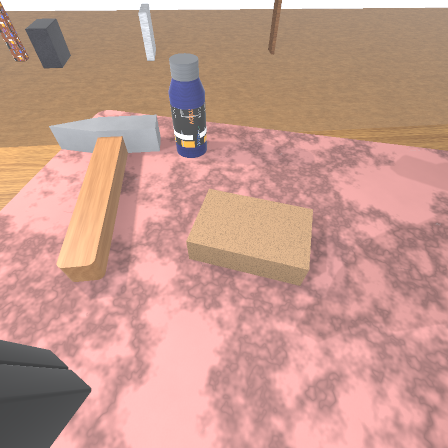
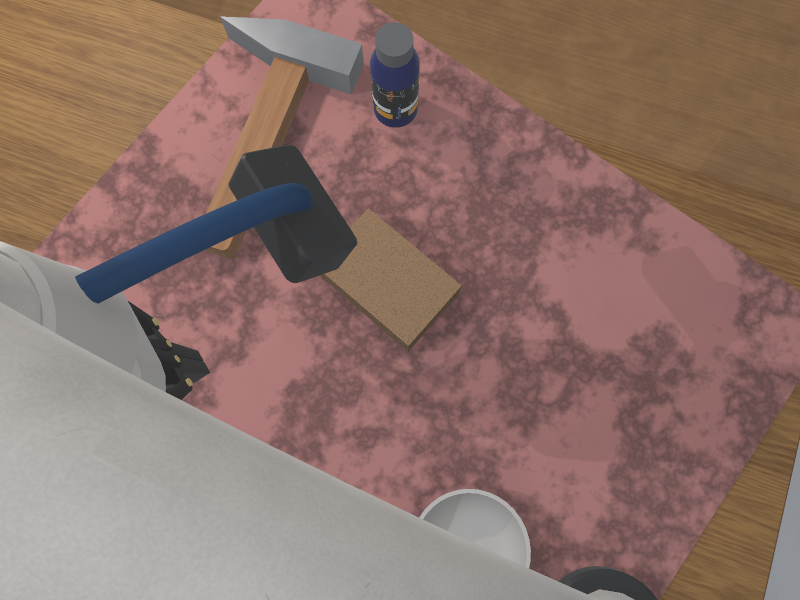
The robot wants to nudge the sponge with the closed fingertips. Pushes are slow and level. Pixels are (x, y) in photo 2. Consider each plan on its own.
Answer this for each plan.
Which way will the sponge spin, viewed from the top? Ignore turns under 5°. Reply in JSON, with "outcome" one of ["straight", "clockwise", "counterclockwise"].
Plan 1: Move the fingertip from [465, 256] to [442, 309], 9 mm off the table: {"outcome": "clockwise"}
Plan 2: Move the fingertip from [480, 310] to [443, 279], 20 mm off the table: {"outcome": "counterclockwise"}
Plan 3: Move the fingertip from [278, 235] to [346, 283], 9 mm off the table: {"outcome": "counterclockwise"}
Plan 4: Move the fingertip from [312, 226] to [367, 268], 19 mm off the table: {"outcome": "straight"}
